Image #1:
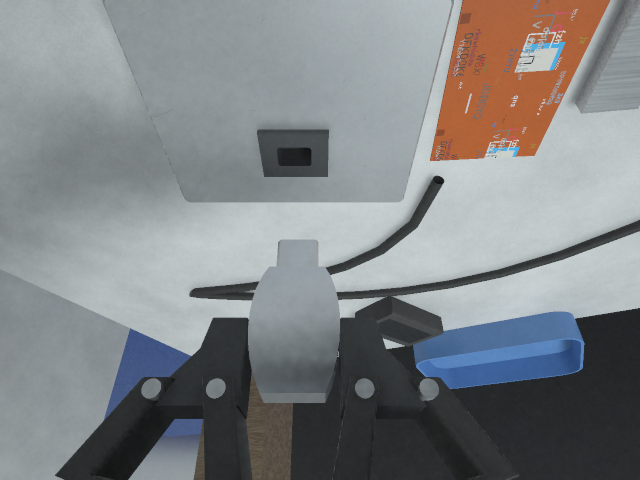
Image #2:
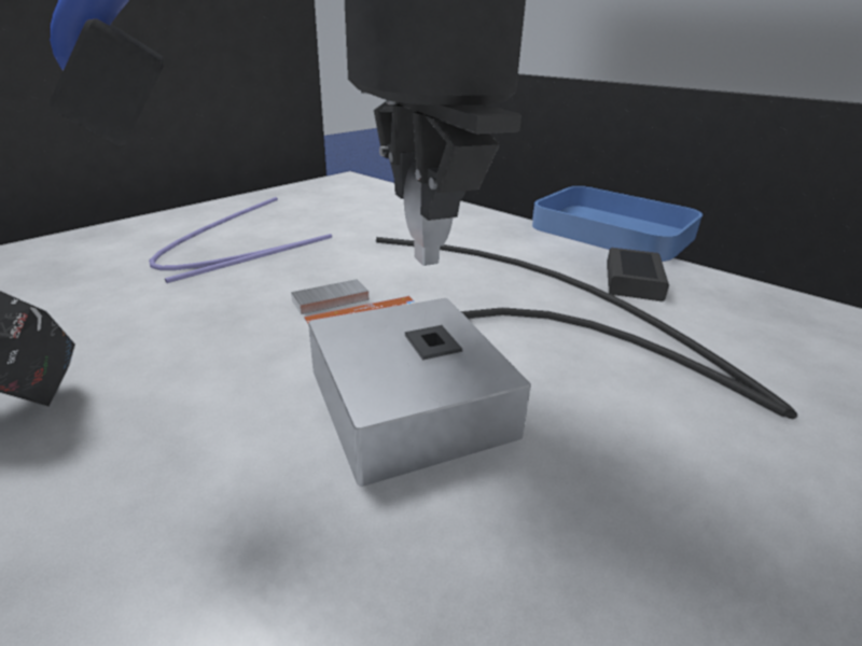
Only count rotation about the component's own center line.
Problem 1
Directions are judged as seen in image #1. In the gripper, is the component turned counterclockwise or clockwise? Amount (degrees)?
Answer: 0°

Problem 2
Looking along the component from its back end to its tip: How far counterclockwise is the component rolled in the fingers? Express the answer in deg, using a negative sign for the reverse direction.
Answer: 0
